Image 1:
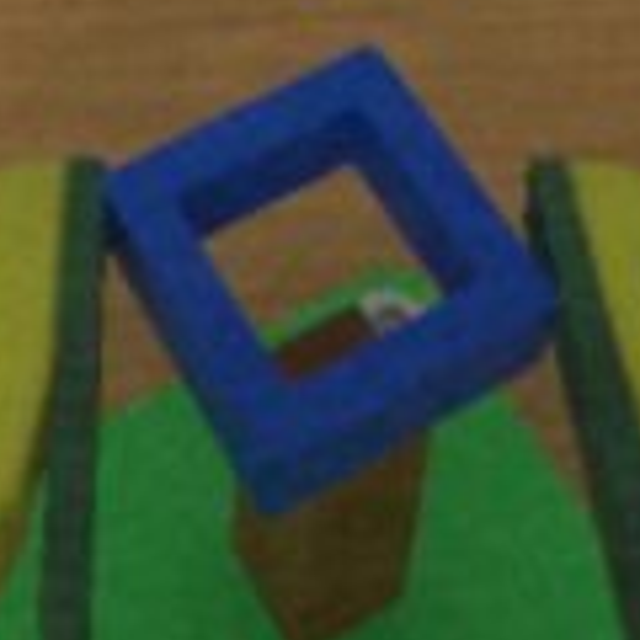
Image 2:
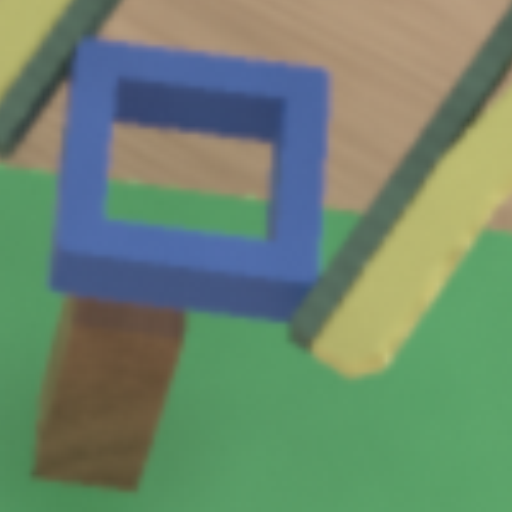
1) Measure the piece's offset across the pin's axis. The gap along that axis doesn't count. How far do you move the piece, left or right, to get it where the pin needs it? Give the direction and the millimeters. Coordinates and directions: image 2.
2 mm left
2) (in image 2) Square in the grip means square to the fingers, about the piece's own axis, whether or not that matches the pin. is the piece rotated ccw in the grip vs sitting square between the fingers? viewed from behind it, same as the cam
yes
